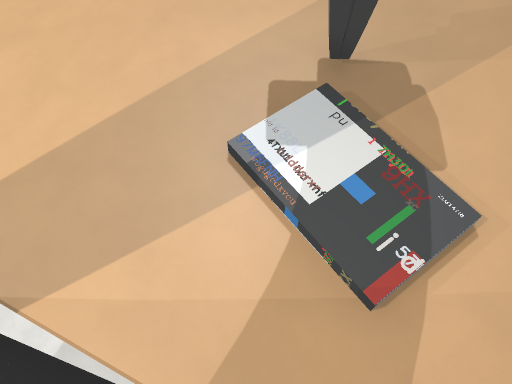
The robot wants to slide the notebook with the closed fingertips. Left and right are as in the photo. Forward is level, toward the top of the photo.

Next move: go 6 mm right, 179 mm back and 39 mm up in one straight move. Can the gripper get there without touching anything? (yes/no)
yes
